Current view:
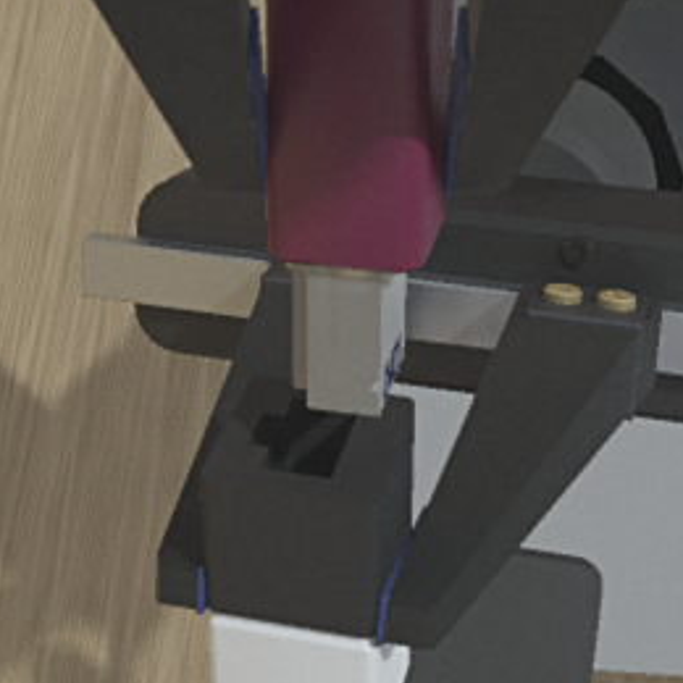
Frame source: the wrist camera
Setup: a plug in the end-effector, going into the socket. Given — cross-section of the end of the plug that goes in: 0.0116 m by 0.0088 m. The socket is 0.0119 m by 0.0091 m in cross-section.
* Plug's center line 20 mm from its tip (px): (359, 184)
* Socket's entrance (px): (311, 436)
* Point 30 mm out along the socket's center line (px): (308, 155)
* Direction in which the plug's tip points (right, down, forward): [-0.01, 0.92, 0.39]
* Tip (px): (357, 383)
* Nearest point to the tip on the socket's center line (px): (310, 376)
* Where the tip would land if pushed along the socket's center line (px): (356, 443)
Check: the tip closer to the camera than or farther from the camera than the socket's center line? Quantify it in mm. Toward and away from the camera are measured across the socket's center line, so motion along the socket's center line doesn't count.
1.1 mm closer
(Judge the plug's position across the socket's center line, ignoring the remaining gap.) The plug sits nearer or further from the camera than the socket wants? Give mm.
Nearer, 1.1 mm.
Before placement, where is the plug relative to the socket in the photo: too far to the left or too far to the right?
It's too far to the right.
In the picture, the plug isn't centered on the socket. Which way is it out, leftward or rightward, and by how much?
Rightward, 4.3 mm
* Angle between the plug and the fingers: 40.9 degrees
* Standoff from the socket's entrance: 6.9 mm
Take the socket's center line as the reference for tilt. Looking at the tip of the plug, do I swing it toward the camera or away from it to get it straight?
Away
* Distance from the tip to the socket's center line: 4.5 mm
